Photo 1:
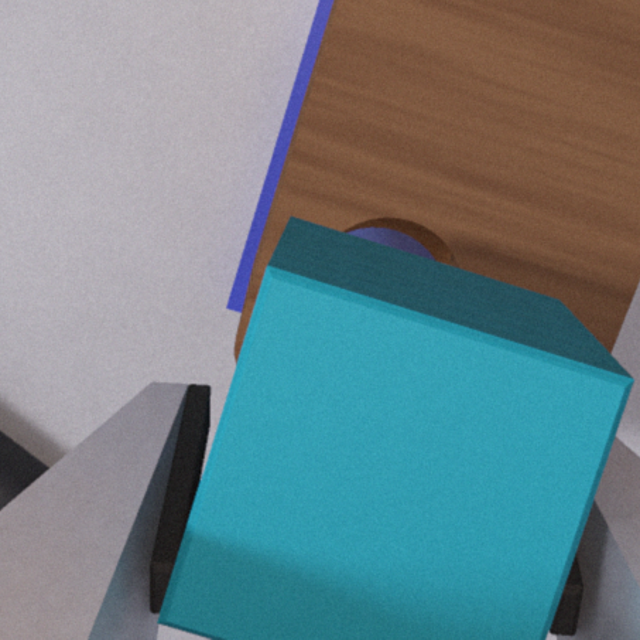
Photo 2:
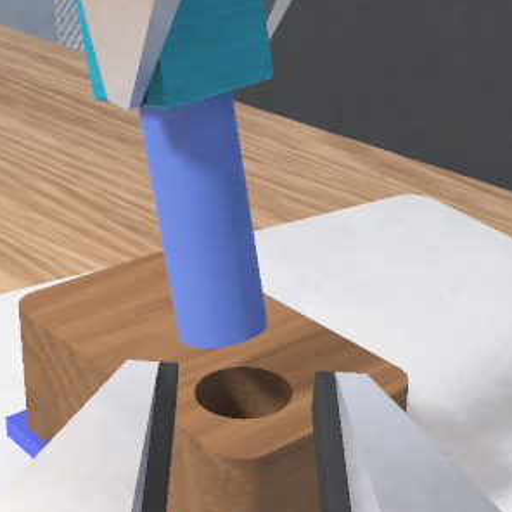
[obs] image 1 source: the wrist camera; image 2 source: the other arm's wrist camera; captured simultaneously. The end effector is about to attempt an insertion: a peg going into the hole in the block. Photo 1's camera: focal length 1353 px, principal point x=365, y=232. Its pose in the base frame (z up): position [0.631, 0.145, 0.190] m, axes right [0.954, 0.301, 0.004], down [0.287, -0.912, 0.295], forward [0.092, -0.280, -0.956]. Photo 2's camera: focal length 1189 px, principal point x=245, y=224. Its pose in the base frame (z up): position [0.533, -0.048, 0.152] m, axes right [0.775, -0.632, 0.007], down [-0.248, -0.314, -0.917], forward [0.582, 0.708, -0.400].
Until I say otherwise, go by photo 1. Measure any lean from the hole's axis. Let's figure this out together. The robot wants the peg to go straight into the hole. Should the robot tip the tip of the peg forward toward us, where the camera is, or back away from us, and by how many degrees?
Forward toward us, 10.8 degrees.
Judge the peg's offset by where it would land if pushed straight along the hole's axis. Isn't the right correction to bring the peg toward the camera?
No
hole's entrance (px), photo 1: x=387, y=289
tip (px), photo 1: x=374, y=299
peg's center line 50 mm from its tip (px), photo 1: x=385, y=409
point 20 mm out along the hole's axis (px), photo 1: x=391, y=353
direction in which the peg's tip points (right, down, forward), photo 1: [-0.01, -0.11, 0.99]
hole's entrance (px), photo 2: x=243, y=391
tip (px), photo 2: x=223, y=329
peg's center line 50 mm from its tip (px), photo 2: x=176, y=49
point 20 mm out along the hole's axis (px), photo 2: x=244, y=292
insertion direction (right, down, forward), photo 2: [-0.01, 0.92, 0.40]
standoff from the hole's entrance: 1.3 cm
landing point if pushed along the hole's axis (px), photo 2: x=223, y=390
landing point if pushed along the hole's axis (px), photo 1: x=373, y=263
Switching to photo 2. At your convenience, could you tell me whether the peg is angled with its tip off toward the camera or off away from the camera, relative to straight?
Toward
